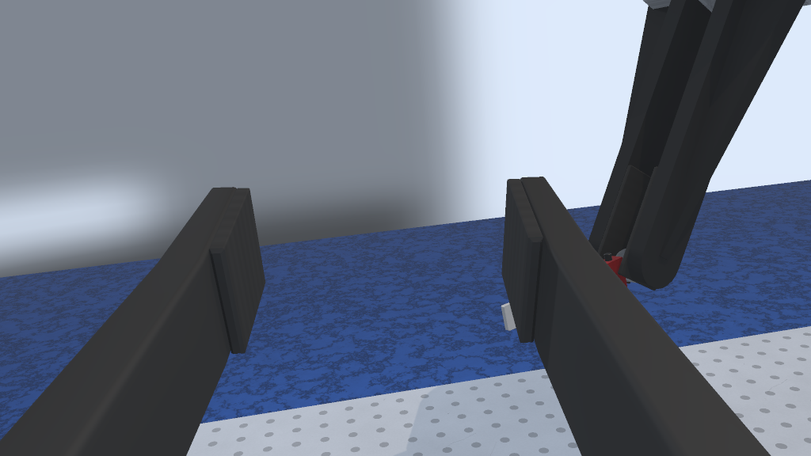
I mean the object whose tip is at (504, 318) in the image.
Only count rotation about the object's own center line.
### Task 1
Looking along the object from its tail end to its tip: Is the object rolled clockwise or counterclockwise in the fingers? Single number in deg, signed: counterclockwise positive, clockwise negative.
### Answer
-6
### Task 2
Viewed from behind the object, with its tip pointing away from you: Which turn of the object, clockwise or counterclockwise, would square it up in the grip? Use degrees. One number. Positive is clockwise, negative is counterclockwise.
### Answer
-6
